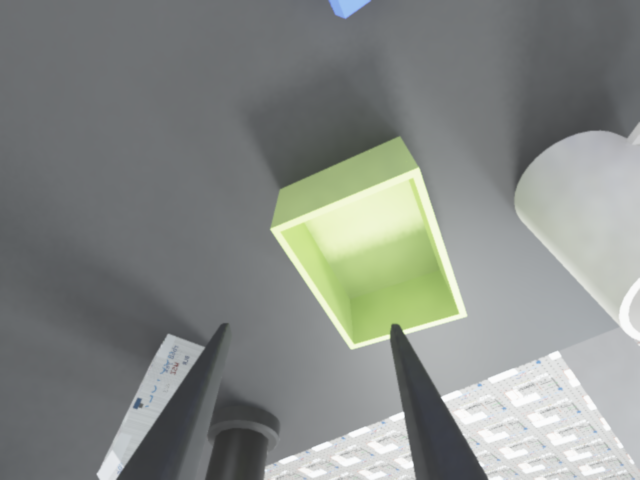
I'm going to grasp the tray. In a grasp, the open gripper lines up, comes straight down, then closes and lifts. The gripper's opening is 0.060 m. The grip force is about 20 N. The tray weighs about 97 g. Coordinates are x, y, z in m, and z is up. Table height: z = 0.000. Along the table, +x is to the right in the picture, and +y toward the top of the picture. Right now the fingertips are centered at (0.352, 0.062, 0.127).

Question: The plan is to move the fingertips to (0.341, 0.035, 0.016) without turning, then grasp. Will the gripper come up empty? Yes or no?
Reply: No
